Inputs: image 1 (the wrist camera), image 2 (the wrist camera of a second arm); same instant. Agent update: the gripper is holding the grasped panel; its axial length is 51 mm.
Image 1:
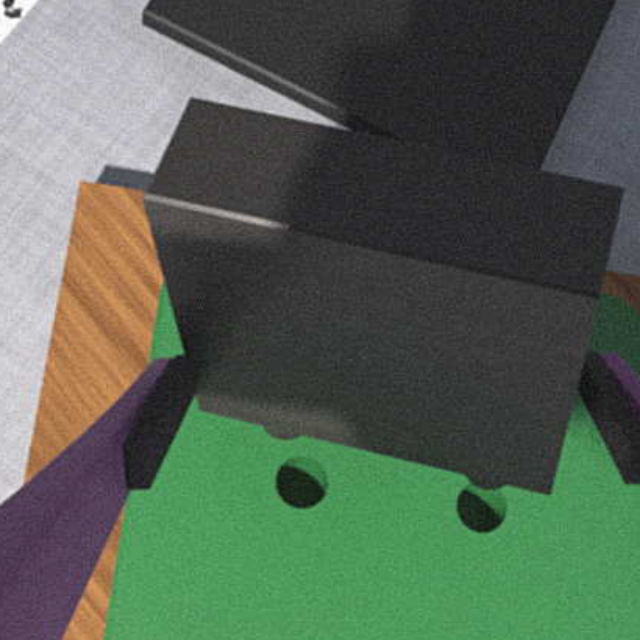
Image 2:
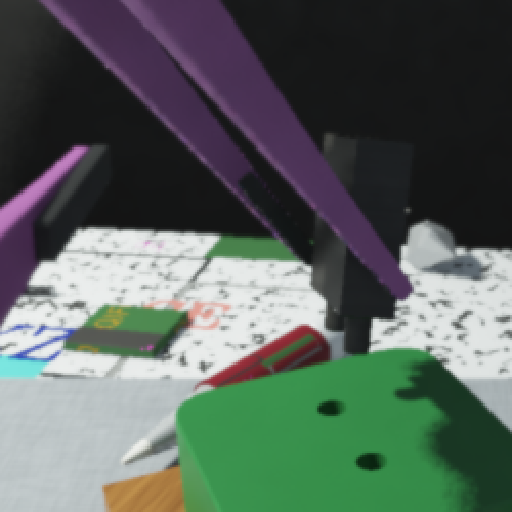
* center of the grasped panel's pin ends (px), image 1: (387, 444)
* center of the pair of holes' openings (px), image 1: (392, 494)
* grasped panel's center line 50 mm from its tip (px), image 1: (384, 196)
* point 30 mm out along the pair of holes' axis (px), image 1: (439, 451)
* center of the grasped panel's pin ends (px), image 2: (345, 340)
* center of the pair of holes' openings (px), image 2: (350, 433)
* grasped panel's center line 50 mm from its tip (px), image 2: (365, 141)
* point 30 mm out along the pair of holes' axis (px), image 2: (345, 326)
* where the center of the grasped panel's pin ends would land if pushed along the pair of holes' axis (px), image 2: (349, 421)
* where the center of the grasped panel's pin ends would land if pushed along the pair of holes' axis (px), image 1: (357, 478)
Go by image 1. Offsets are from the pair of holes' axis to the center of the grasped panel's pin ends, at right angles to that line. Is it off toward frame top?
Yes
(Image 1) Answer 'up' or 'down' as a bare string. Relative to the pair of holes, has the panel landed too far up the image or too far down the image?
up
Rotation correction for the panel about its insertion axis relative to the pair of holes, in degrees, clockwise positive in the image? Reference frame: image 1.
-11
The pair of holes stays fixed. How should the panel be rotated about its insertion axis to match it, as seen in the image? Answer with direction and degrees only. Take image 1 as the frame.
counterclockwise 11 degrees
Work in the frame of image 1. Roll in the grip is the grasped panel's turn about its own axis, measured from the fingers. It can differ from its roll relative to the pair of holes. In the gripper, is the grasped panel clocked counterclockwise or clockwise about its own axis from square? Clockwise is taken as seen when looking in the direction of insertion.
clockwise
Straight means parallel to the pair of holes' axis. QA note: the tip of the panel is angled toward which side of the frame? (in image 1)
Right
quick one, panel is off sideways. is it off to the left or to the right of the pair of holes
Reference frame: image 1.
to the left
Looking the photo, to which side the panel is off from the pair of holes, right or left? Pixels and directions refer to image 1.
Left
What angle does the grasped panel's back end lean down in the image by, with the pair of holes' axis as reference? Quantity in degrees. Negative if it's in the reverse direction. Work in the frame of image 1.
-15
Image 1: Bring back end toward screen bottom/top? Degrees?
Toward screen bottom, 15°
